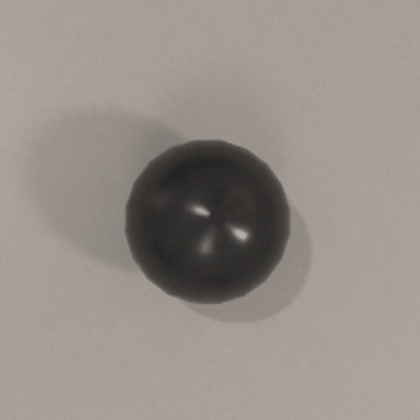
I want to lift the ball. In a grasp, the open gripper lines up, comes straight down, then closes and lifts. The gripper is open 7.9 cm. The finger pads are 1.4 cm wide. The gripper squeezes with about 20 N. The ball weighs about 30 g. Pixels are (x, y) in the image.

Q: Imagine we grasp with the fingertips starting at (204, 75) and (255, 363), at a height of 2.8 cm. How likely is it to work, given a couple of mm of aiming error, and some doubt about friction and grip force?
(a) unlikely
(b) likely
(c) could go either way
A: c
